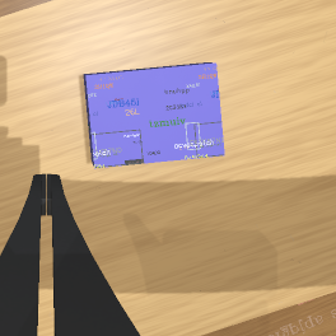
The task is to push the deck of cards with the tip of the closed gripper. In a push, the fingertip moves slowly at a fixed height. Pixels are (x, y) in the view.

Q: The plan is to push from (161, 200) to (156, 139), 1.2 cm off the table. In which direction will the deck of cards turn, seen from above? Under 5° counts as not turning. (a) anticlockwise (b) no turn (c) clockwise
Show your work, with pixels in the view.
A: In the view, it goes mostly up.
The center of mass is at (151, 113).
The push's line passes through the center of mass.
Pushing up, through the center of mass, slides it with almost no turn.
Answer: b
